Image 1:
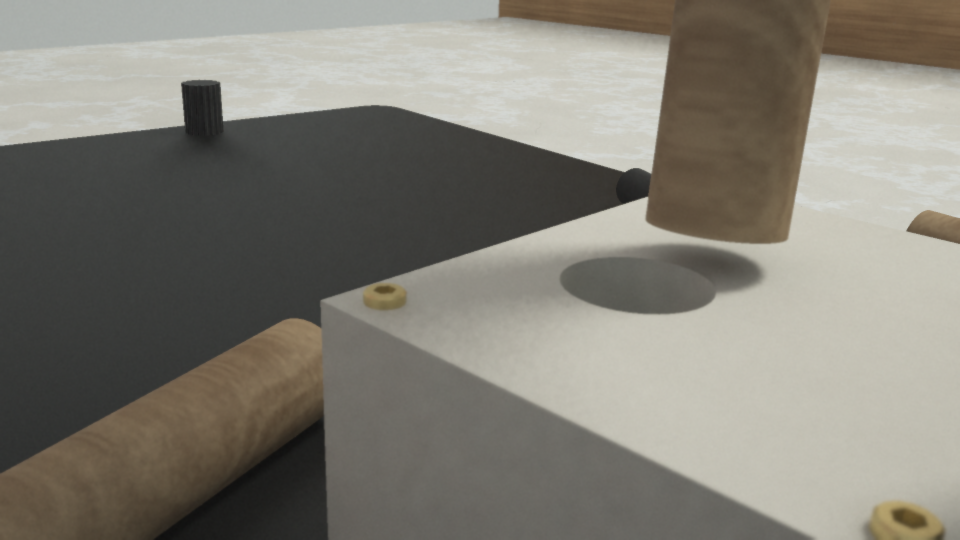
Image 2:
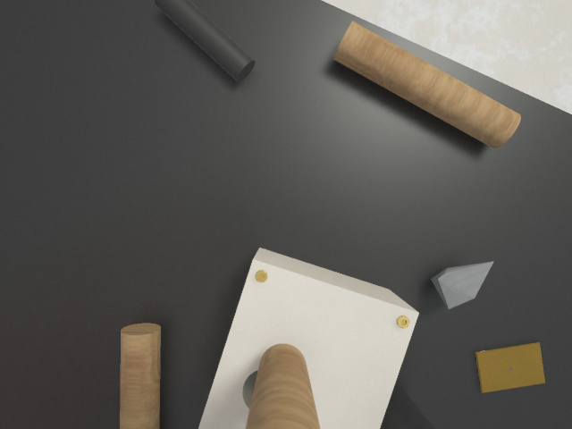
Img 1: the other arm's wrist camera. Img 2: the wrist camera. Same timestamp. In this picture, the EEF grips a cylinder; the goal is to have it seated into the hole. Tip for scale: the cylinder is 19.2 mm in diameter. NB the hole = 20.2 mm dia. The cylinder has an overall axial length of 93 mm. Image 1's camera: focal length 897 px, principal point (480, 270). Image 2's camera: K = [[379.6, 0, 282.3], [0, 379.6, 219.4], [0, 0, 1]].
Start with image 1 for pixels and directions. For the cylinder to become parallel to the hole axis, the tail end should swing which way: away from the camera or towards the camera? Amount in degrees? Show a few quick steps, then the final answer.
If it were straight, the cylinder would be seen about 73° from end-on
It's seen about 80° from end-on
Its tail end leans 80 - 73 = 7° away from the camera, so its tip points towards the camera
Final answer: towards, 7°
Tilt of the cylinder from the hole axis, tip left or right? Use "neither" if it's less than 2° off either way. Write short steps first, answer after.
Tip at (715, 227)
20 mm back along its center line: (738, 79)
If it were straight, that would be at (735, 81)
The difference has a component of 4.3 px right
At about 7.9 px/mm, that's 4.3 / 7.9 = 0.5 mm
Its tail end leans asin(0.5 / 20) = 1° that way, so its tip points left
Final answer: neither
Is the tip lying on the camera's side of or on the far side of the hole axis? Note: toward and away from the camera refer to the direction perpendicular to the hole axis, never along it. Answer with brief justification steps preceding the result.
Image 1: tip at (715, 227), hole at (636, 283)
Image 2: tip at (282, 367), hole at (266, 392)
Let g be the gap along the axis, d the offset away from image 1's camera, and s the offset to the right in image 1
s ≈ 9.4 mm
In image 1 it looks 8.7 mm out along the axis: 0.93 g + 0.36 d - 0.02 s = 8.7
In image 2 it looks -9.5 mm out along the axis: 0.45 g - 0.85 d - 0.26 s = -9.5
Solving: g = 5.3 mm, d = 11.1 mm
Final answer: far side
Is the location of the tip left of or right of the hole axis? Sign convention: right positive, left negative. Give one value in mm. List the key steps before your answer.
Tip at (715, 227), hole at (636, 283)
Gap along the axis ≈ 5.3 mm
Pushed straight in, it lands at (710, 263)
Its miss has a component of 70.9 px right
Scale that way ≈ 7.57 px/mm
Offset = 70.9 / 7.57 = 9.4 mm
Final answer: 9.4
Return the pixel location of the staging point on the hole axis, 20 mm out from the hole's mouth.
(652, 132)
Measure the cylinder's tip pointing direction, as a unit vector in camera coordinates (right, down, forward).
[-0.09, 0.97, 0.24]
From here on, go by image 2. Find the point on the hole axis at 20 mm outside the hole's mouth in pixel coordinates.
(264, 419)
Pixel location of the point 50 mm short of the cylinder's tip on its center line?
(282, 421)
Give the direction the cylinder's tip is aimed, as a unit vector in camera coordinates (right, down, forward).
[0.00, 0.10, 1.00]
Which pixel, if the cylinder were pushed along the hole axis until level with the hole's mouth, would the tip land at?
(282, 362)
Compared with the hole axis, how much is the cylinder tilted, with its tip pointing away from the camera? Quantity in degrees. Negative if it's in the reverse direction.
7
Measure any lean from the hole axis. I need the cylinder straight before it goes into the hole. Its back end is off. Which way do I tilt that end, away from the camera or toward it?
Away from the camera.
